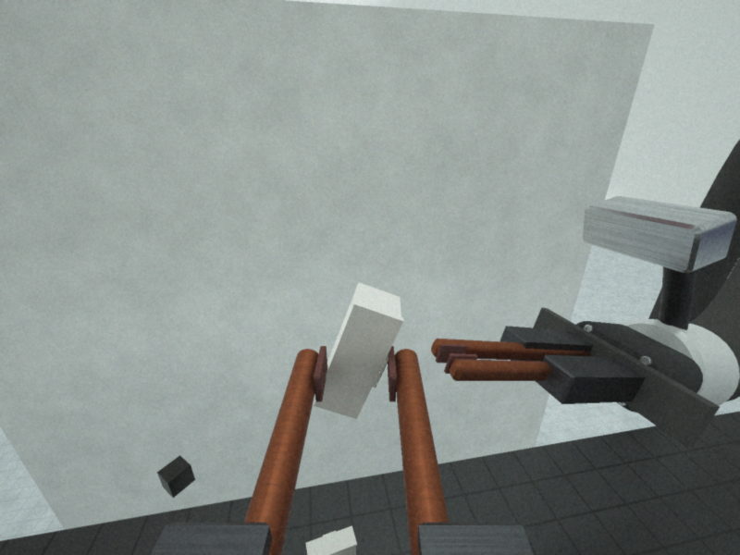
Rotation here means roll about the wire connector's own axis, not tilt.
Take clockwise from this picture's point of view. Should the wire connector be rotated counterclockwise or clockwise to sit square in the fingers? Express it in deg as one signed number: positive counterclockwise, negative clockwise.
+20

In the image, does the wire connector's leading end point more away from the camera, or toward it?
away
